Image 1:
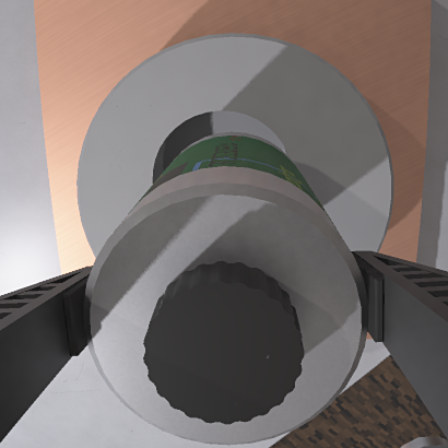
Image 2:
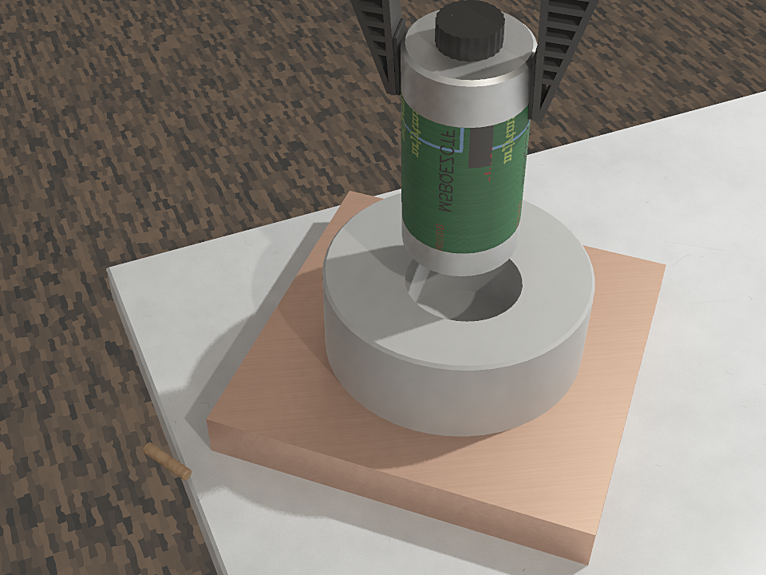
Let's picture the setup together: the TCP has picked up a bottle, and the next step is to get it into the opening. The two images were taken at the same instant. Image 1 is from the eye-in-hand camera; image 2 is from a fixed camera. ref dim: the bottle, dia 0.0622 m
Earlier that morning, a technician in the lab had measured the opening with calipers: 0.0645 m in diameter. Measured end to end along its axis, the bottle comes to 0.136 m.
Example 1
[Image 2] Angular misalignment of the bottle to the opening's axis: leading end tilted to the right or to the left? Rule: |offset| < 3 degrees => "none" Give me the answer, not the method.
none
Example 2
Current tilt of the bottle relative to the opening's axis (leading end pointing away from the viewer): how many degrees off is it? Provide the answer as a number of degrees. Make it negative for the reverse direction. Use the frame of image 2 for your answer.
4
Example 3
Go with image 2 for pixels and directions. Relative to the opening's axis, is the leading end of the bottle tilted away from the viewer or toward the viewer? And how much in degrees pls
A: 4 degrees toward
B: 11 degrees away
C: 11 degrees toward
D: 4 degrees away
D
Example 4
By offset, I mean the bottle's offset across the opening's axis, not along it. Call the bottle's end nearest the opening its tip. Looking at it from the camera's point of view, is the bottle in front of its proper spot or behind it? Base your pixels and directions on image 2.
behind
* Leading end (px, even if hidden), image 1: (232, 205)
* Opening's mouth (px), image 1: (222, 180)
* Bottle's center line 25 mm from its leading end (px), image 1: (232, 219)
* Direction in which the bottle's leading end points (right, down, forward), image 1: [0.02, -0.34, 0.94]
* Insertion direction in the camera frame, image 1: [0.02, -0.41, 0.91]
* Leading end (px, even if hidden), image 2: (459, 236)
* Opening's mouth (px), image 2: (463, 280)
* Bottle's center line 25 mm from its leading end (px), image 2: (461, 202)
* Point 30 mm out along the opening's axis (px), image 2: (466, 238)
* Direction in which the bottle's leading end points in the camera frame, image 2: [0.02, 0.69, 0.73]
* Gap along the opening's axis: 25.8 mm
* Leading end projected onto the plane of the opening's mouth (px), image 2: (457, 272)
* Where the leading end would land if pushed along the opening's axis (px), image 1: (233, 190)
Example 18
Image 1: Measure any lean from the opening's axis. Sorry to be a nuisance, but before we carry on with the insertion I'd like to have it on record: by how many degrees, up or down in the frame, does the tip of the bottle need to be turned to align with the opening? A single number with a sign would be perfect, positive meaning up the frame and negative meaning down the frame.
+4°
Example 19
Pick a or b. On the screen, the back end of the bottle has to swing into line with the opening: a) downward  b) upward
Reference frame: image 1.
a
